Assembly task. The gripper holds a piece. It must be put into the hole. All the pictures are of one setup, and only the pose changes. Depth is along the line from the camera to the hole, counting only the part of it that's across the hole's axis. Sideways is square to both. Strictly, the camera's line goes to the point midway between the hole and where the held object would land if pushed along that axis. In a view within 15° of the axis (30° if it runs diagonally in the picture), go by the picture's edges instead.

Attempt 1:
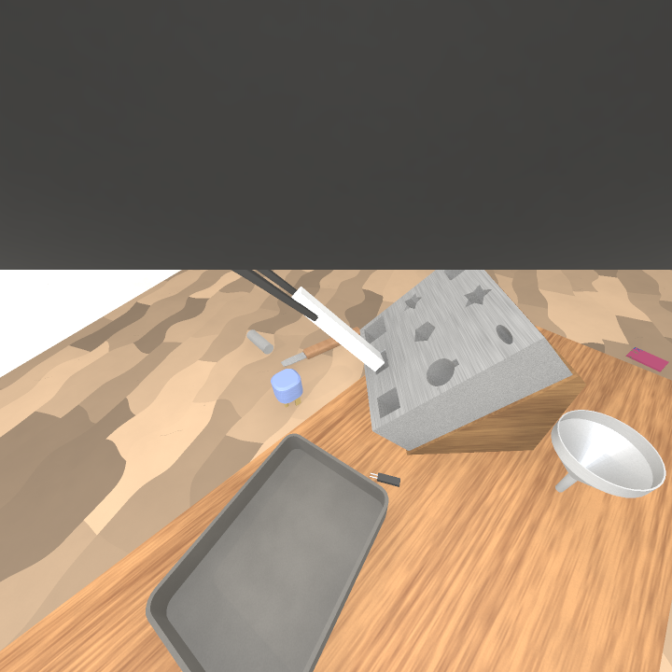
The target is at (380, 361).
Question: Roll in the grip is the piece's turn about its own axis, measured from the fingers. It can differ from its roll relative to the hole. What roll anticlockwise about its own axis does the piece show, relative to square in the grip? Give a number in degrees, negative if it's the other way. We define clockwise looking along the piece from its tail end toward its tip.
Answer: 0
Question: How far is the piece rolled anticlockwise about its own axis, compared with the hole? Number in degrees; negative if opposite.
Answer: +14
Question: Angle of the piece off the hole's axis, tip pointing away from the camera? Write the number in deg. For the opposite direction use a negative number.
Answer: -6
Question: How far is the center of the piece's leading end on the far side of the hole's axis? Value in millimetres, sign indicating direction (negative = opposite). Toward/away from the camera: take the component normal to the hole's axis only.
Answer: -3.2
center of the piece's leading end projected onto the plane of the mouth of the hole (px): (381, 364)

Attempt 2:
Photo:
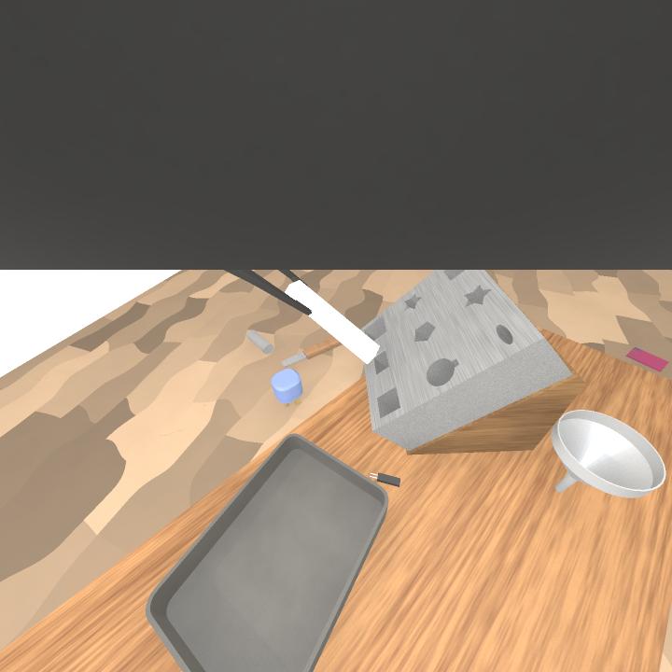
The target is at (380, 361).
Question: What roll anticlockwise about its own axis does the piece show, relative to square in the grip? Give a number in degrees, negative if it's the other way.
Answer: +6
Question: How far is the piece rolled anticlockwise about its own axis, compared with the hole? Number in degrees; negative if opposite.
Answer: 0
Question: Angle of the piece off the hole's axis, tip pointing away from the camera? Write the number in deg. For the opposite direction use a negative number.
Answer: -28
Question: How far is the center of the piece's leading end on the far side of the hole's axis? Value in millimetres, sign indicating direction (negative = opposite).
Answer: -5.8
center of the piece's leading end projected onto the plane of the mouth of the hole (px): (384, 362)

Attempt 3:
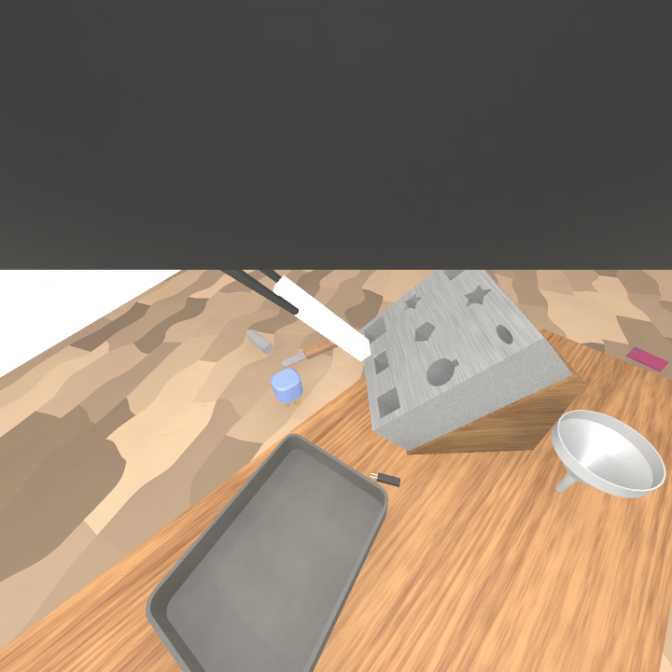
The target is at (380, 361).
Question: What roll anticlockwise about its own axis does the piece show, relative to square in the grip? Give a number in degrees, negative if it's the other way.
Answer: 0
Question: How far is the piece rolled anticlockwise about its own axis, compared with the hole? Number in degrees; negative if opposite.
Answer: 0
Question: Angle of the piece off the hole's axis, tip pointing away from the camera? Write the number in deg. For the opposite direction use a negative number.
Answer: 0
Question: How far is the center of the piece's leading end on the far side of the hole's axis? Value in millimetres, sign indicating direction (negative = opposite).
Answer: 0.0
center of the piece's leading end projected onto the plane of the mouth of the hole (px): (380, 361)

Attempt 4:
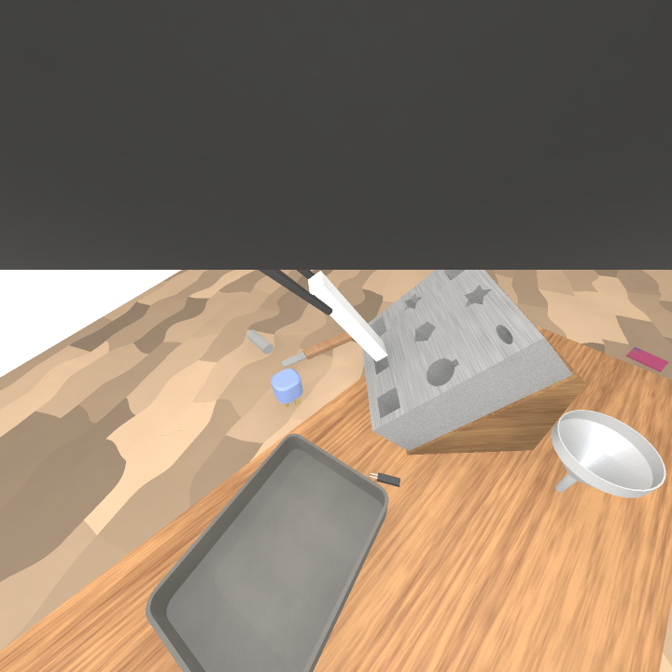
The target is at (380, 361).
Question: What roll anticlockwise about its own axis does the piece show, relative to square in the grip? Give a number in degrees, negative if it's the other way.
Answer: +5
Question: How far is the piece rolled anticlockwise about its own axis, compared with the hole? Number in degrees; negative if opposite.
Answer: +3
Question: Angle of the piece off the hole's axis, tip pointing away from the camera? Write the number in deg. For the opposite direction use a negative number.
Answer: +12
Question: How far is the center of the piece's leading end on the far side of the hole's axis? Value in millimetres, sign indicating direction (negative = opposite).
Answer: -0.5
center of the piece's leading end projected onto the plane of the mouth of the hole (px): (385, 355)

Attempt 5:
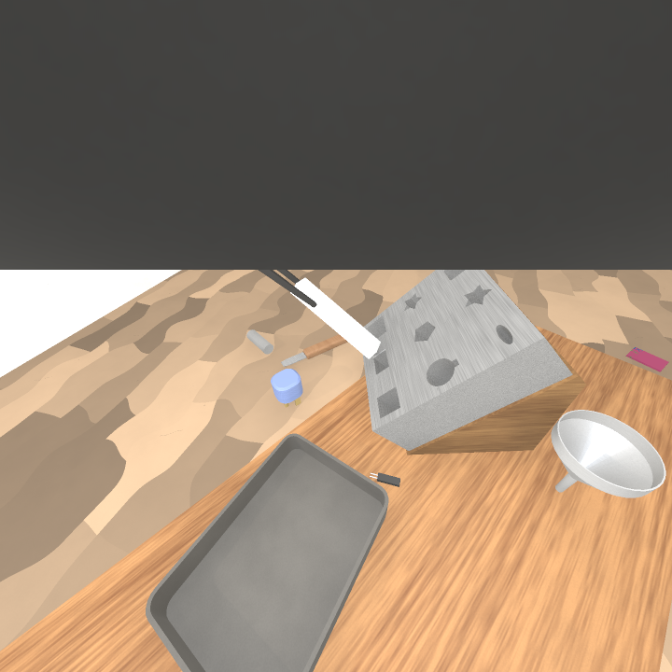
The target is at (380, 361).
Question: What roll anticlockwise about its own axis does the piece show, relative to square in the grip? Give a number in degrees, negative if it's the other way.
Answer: -16
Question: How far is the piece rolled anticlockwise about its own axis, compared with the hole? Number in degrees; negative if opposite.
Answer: -3
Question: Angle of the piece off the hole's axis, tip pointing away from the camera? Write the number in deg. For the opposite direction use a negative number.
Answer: -24
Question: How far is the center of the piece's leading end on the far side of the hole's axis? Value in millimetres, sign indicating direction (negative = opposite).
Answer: +10.6
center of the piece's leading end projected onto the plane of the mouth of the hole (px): (378, 353)

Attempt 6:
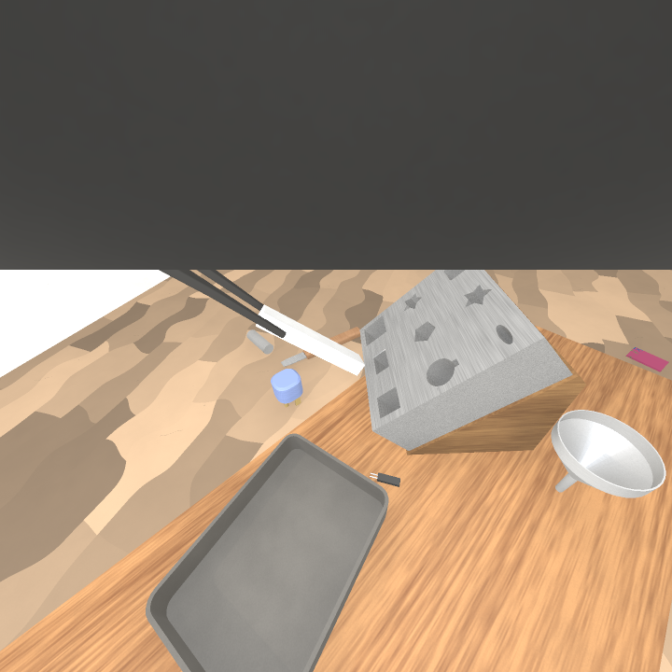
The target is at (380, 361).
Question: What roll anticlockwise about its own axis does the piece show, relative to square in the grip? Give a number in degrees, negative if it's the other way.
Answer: +2
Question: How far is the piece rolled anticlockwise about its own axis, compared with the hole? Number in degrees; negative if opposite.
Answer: +18
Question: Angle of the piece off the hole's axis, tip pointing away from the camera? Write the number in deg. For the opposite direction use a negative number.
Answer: -4
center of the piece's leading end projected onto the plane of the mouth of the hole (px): (372, 374)

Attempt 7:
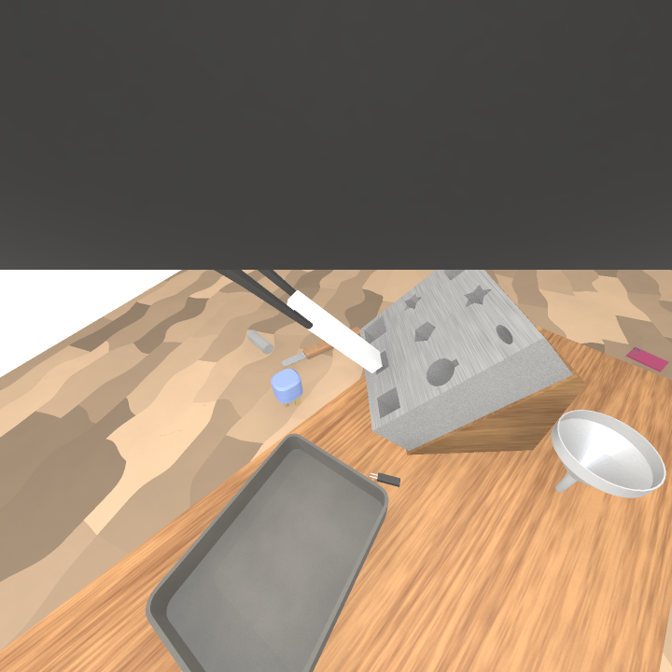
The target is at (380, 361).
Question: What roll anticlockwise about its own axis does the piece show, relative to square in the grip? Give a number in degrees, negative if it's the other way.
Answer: 0
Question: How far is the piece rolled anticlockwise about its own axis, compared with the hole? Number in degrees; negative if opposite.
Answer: 0
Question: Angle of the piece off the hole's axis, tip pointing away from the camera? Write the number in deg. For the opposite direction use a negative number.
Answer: 0
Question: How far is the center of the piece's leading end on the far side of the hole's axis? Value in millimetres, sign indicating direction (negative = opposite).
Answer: -5.2
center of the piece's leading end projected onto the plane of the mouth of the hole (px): (381, 366)

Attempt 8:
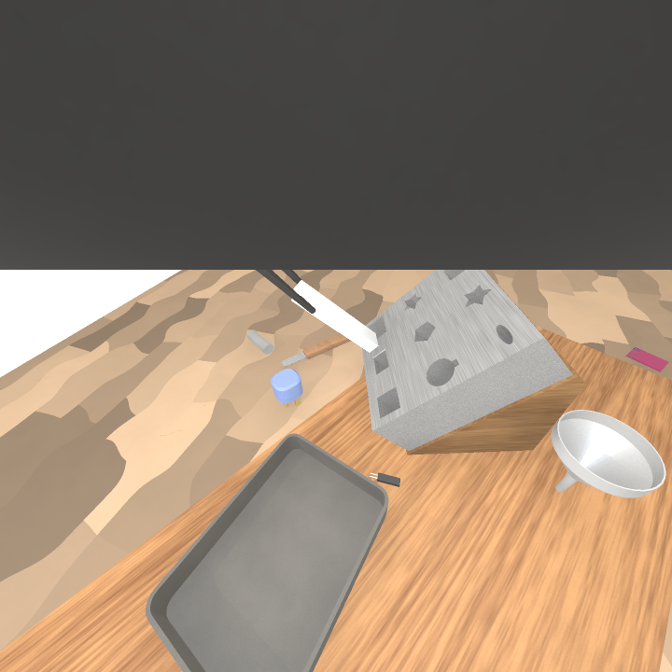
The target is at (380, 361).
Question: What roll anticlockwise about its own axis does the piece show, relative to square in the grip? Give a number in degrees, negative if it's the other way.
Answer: 0
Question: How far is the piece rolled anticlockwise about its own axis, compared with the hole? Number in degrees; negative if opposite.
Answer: 0
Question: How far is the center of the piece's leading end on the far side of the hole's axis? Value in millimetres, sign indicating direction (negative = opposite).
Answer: +29.5
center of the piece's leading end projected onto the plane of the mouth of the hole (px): (373, 343)
